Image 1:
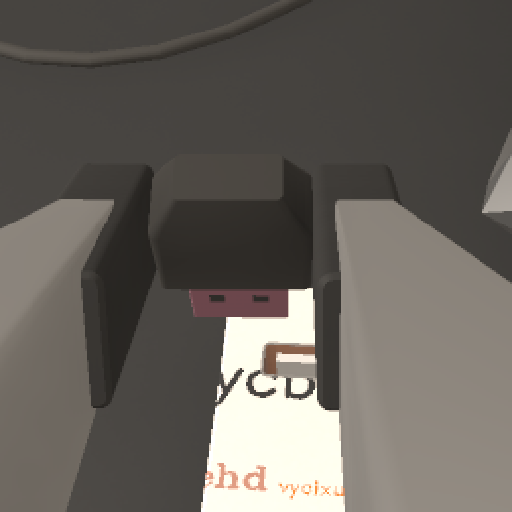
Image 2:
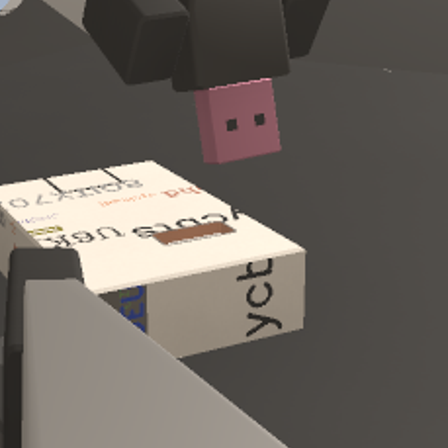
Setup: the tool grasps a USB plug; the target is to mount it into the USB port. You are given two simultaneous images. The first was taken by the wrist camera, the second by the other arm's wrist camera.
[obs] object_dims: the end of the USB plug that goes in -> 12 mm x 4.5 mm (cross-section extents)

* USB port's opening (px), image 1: (311, 361)
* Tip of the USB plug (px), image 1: (241, 302)
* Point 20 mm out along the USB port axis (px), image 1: (310, 264)
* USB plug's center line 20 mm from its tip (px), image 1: (233, 225)
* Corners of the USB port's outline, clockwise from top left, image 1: (265, 343), (358, 347), (357, 378), (262, 374)
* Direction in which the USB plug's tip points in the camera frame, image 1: [-0.01, 0.61, 0.80]
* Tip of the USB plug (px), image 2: (242, 157)
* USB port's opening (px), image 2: (193, 232)
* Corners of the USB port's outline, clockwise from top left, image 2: (151, 234), (219, 221), (235, 231), (165, 245)
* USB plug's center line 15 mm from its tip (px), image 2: (229, 65)
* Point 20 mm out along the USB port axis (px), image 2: (192, 113)
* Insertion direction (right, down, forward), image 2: [0.06, 0.95, 0.30]
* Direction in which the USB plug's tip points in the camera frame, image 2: [0.16, 0.98, 0.09]
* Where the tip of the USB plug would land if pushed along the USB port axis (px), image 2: (242, 224)
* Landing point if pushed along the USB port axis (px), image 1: (246, 355)
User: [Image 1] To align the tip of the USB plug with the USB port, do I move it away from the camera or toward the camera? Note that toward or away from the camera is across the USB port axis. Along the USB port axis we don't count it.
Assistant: Toward
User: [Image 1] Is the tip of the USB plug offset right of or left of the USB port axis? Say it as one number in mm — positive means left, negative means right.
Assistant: 8.7
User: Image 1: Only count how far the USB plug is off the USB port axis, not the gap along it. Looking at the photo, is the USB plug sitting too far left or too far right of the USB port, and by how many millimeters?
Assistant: Too far left, 8.7 mm
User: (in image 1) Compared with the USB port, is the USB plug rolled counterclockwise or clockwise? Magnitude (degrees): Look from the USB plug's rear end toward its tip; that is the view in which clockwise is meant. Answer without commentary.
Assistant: Counterclockwise, 3.8°
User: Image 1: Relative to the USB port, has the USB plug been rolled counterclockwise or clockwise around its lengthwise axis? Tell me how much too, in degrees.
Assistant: Counterclockwise, 3.8°
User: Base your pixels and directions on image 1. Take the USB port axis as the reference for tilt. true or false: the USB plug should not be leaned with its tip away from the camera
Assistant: true
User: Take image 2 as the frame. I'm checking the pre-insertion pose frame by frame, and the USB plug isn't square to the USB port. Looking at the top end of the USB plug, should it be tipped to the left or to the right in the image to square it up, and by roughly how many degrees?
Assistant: To the right, about 8.1°
